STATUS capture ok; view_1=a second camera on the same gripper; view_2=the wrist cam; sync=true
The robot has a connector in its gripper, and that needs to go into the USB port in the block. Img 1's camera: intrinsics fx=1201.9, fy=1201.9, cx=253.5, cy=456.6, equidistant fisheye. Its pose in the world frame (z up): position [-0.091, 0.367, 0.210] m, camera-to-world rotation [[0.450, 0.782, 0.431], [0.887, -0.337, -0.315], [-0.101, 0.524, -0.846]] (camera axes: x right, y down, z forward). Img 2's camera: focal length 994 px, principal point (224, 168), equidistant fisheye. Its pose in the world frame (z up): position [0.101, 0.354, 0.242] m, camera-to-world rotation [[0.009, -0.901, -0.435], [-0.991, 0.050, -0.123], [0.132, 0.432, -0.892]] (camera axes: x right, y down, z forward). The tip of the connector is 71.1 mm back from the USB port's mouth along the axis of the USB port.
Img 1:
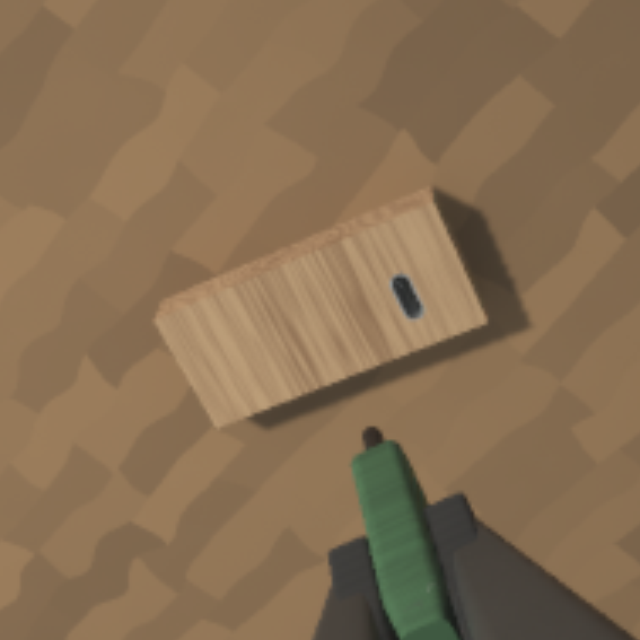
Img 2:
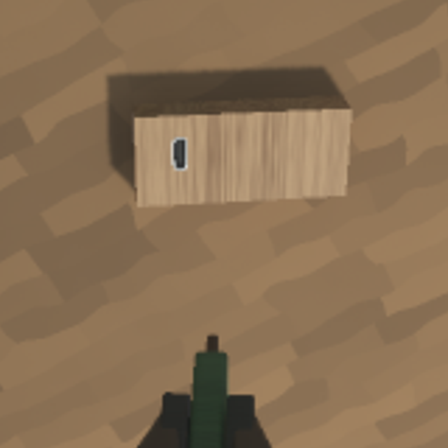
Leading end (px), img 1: (380, 452)
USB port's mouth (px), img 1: (407, 297)
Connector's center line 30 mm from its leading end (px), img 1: (418, 585)
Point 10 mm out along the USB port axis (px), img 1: (407, 320)
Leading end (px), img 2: (212, 349)
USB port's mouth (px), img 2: (180, 153)
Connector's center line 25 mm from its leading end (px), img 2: (208, 429)
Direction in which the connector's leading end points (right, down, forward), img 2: [0.02, -0.43, 0.90]
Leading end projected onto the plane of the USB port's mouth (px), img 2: (179, 191)
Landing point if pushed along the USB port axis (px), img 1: (383, 245)

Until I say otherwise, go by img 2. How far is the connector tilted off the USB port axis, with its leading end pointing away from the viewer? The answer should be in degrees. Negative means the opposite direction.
1.8

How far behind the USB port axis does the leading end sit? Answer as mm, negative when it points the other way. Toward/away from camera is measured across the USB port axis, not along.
11

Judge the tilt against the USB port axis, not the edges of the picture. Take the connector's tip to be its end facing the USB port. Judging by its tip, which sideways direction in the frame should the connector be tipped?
Left

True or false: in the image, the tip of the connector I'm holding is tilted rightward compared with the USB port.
True

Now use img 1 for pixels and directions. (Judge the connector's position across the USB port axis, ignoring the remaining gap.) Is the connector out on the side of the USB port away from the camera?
No
